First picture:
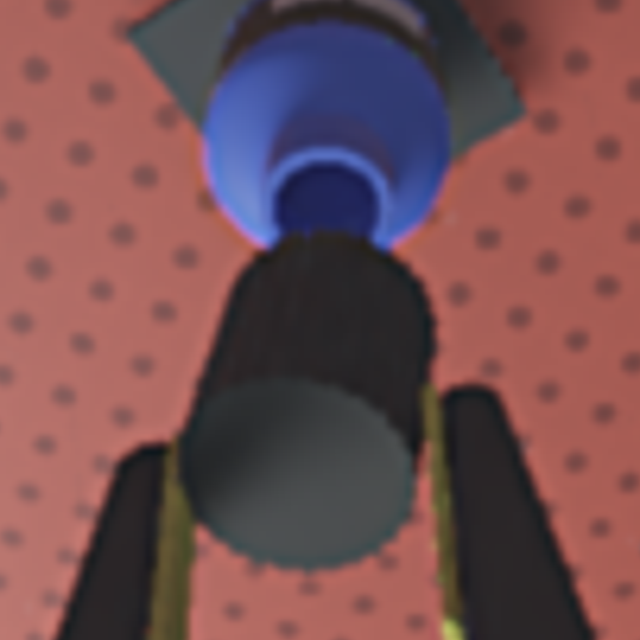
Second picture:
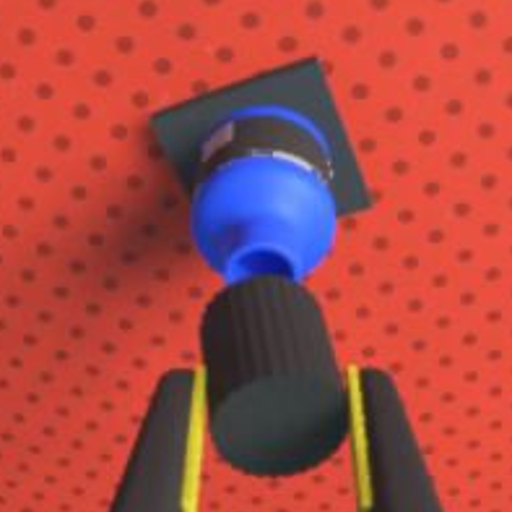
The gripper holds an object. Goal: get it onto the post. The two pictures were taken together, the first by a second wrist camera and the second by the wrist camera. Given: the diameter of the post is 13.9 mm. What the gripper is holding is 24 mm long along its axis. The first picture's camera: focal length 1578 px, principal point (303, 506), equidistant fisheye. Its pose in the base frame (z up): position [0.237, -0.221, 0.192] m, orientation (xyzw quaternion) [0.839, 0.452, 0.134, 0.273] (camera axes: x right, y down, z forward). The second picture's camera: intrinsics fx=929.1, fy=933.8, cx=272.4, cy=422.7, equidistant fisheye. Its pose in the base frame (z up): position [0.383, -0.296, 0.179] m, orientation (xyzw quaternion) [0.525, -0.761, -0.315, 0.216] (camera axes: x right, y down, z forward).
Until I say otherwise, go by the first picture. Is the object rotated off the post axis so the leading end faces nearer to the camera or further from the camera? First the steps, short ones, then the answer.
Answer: If it were straight, the object would be seen about 29° from end-on
It's seen about 33° from end-on
Its tail end leans 33 - 29 = 4° further from the camera, so its leading end points nearer to the camera
Answer: Nearer

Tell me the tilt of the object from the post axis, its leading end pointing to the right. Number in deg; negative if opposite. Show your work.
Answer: Leading end at (331, 323)
20 mm back along its center line: (301, 452)
If it were straight, that would be at (329, 441)
The difference has a component of 28.5 px to the left
At about 12.05 px/mm, that's 28.5 / 12.05 = 2.4 mm
Its tail end leans asin(2.4 / 20) = 7° that way, so its leading end points to the right
Answer: +7

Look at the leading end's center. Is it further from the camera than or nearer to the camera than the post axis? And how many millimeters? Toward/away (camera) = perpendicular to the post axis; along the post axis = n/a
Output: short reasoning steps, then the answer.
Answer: The first picture: leading end at (331, 323), post at (326, 209)
The second picture: leading end at (261, 326), post at (262, 276)
Let g be the gap along the axis, d the offset away from the first picture's camera, and s the offset to the right in the first picture
s ≈ 0.7 mm
In the first picture it looks 10.5 mm out along the axis: 0.42 g + 0.91 d = 10.5
In the second picture it looks 8.0 mm out along the axis: 0.59 g - 0.79 d - 0.17 s = 8.0
Solving: g = 18.1 mm, d = 3.2 mm
Answer: 3.2 mm further
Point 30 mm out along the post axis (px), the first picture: (323, 357)
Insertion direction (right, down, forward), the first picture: [0.02, -0.58, 0.81]
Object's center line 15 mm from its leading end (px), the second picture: (273, 387)
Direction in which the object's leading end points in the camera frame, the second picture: [-0.13, -0.68, 0.73]
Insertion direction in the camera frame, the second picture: [0.00, -0.71, 0.71]
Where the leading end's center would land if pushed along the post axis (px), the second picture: (262, 261)
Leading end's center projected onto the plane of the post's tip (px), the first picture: (332, 238)

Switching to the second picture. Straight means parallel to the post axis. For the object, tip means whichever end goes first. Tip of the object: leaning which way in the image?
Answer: Left

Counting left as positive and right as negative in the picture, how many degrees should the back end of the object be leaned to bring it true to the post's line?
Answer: 7°
